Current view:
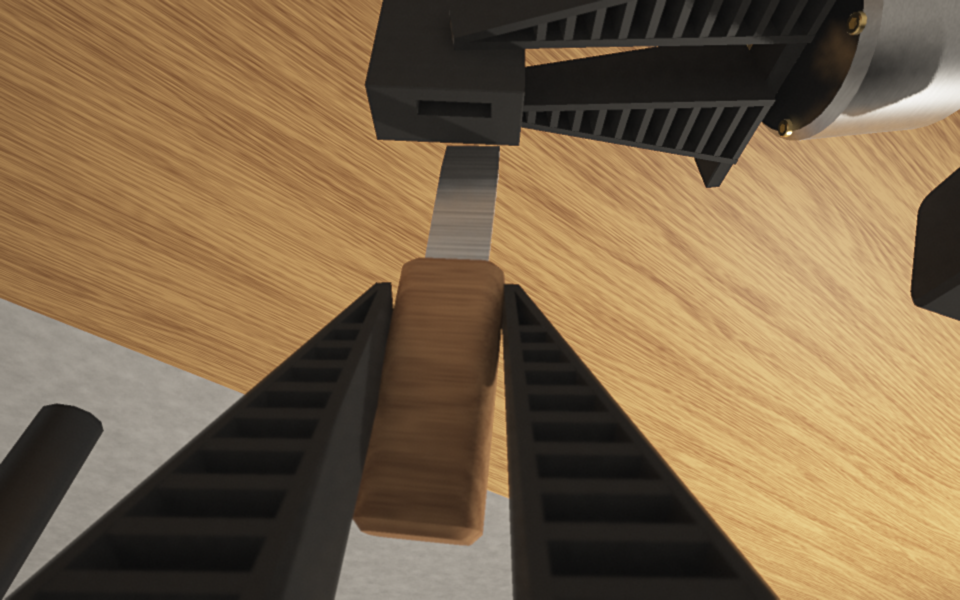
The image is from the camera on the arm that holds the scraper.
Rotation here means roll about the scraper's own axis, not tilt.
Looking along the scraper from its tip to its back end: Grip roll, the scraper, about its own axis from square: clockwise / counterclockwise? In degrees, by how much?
Clockwise, 5°
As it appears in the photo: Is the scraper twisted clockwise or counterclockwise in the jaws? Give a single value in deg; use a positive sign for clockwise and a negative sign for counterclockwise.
-5
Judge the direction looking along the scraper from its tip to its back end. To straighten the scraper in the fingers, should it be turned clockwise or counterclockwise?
Counterclockwise
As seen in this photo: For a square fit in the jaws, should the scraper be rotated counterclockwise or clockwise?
Clockwise
